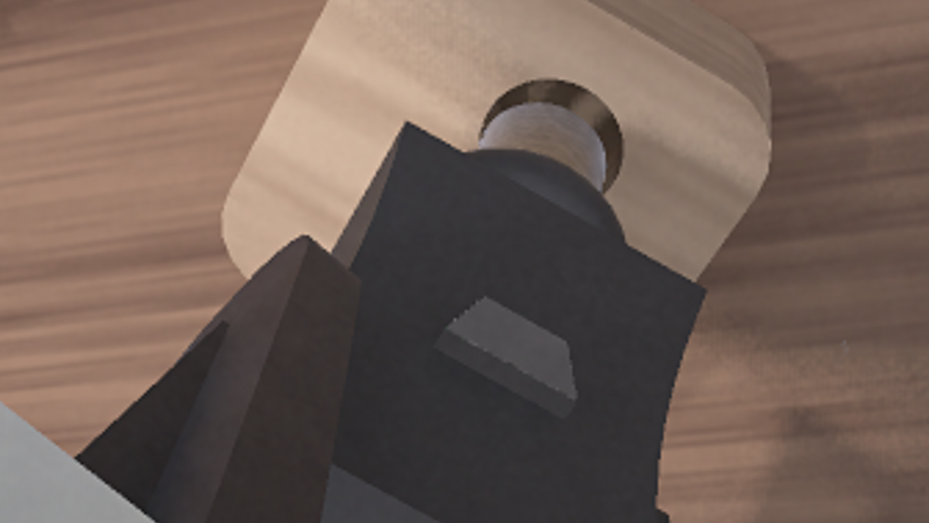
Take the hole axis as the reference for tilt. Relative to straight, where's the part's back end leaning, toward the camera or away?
It's leaning away from the camera.
